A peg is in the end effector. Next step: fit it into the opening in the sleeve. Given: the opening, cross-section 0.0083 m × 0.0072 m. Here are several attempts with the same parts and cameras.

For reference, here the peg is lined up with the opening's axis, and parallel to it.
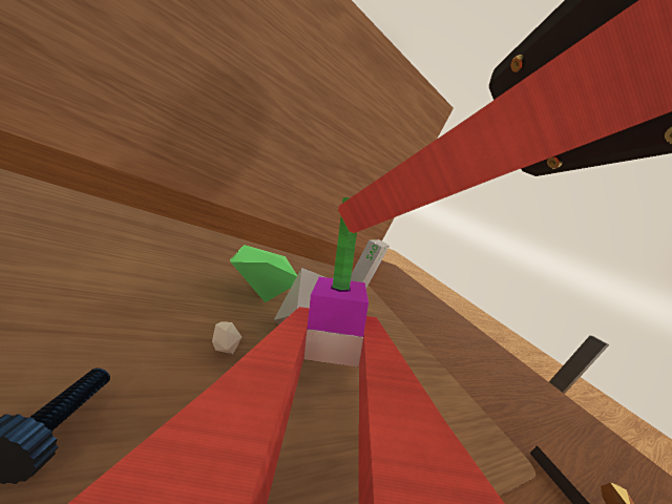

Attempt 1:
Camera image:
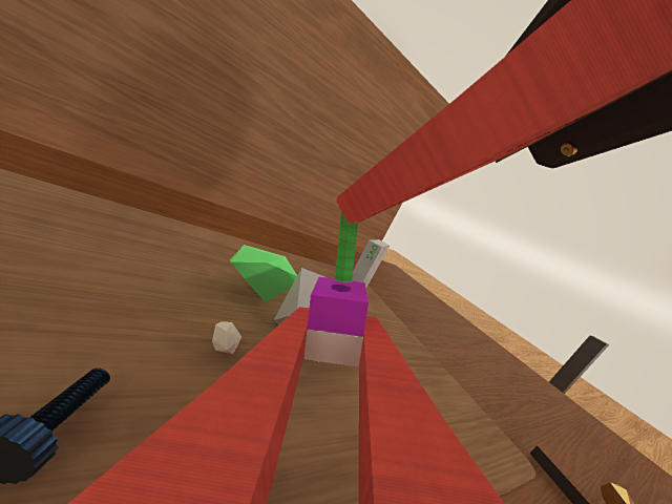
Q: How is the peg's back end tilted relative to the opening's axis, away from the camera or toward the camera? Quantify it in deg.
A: away, 4°

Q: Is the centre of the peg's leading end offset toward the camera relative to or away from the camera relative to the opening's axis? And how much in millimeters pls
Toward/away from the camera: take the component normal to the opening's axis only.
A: away, 1.1 mm
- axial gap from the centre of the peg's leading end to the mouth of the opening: 2.9 mm

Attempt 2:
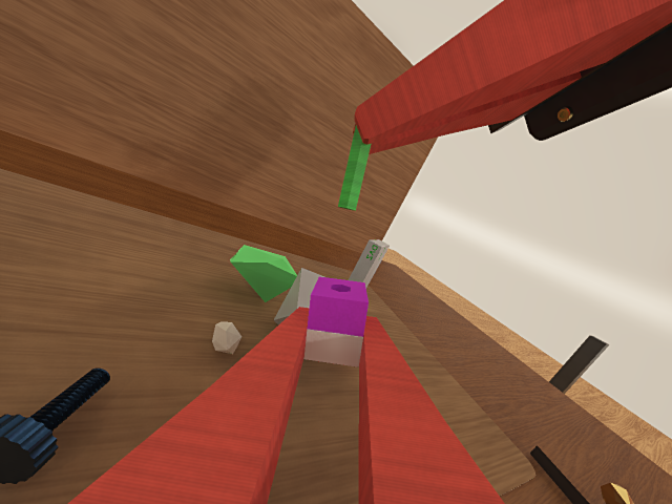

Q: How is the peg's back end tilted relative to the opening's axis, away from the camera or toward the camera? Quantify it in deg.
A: away, 4°

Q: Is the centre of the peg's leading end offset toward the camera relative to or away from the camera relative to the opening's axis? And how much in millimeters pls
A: away, 1.2 mm
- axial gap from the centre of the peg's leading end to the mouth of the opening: 28.7 mm

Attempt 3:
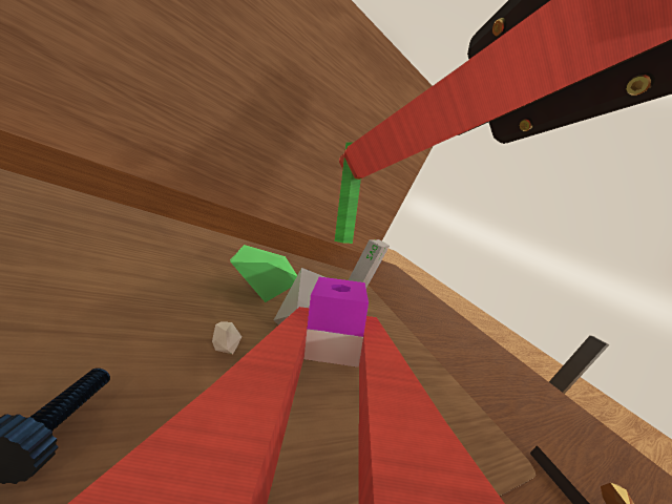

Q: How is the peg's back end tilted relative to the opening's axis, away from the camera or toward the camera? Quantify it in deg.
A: 0°

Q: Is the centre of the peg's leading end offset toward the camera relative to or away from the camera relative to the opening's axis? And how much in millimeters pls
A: toward, 0.7 mm
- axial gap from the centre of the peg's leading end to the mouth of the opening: 17.3 mm

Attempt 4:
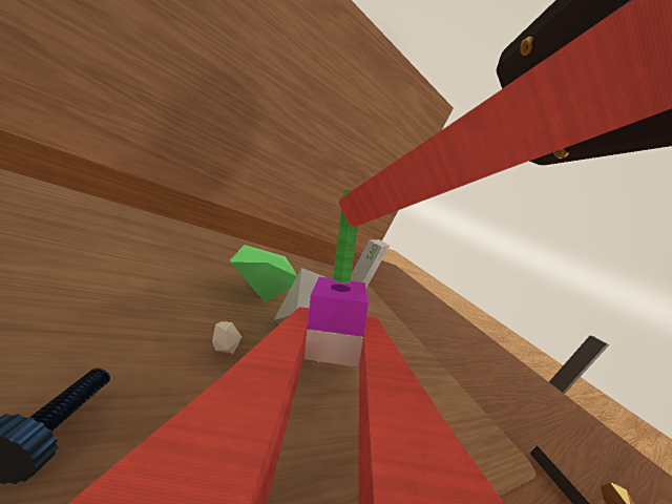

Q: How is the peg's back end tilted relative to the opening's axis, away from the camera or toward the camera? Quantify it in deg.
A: 0°
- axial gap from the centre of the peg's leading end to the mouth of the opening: 3.0 mm
